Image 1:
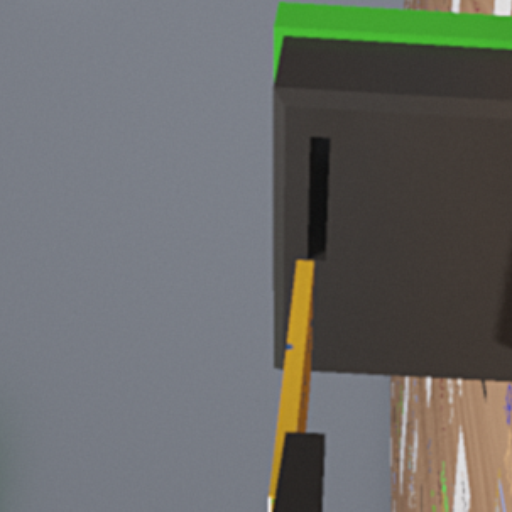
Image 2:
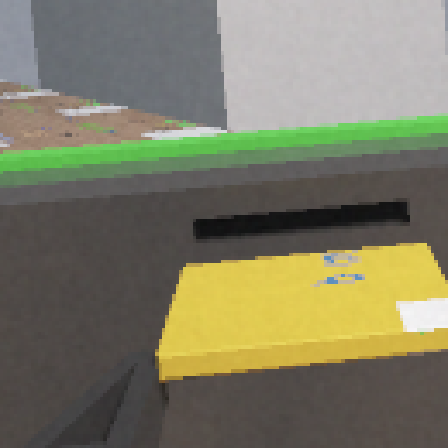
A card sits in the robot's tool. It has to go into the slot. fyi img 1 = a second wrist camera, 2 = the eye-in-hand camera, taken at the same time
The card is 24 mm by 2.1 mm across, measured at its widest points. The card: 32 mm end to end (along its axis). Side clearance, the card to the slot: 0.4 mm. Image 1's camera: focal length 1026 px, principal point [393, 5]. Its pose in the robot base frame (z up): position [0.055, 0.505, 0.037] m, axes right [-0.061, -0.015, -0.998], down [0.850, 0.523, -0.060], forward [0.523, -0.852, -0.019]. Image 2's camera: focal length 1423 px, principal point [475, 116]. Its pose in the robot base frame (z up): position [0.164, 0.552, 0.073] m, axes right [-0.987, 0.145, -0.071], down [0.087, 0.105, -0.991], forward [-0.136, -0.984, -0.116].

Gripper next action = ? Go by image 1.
It's lined up and straight, so guide it straight in.
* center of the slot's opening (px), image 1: [318, 201]
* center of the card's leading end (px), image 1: [304, 324]
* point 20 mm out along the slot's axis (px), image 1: [306, 303]
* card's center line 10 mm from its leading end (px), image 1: [297, 388]
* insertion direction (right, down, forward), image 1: [0.02, -0.52, 0.85]
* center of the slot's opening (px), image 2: [302, 222]
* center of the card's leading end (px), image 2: [307, 264]
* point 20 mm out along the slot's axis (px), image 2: [307, 257]
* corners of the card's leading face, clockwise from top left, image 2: [183, 265], [425, 242], [427, 262], [186, 286]
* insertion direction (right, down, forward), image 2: [-0.14, -0.11, 0.98]
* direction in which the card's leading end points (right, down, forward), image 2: [-0.14, -0.11, 0.98]
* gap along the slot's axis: 24 mm
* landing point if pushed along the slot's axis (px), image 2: [301, 222]
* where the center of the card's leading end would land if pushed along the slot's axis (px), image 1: [318, 201]
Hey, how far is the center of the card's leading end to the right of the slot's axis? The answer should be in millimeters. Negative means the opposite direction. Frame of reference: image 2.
0
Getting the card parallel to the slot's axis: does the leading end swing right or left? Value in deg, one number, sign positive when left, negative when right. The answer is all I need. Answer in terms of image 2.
1
